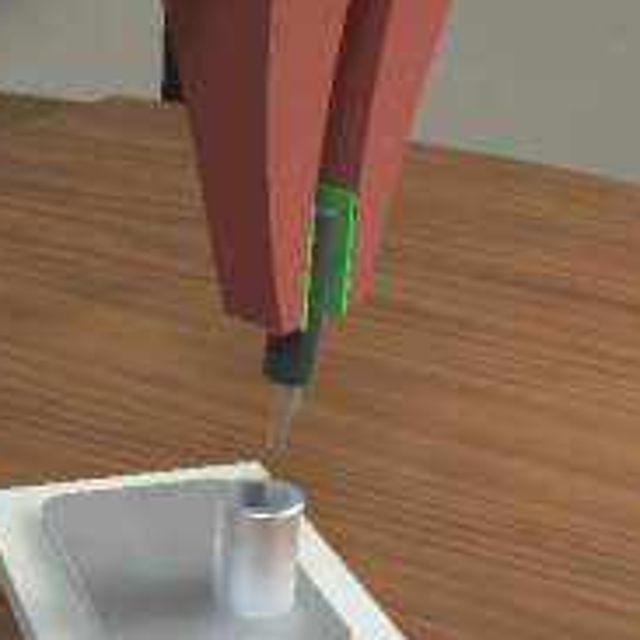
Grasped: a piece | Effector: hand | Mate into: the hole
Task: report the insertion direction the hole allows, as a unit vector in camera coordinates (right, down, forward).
[-0.02, 0.89, 0.45]

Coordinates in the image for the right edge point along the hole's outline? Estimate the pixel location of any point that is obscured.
(290, 497)

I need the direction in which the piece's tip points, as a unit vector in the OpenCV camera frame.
[-0.11, 0.92, 0.37]

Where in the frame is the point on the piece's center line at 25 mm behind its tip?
(292, 343)

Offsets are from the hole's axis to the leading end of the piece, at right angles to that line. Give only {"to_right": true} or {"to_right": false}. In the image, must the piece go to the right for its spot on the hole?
{"to_right": false}

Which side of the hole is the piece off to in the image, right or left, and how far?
Right, 2.4 mm

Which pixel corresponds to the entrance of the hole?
(261, 495)

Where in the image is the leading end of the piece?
(275, 451)
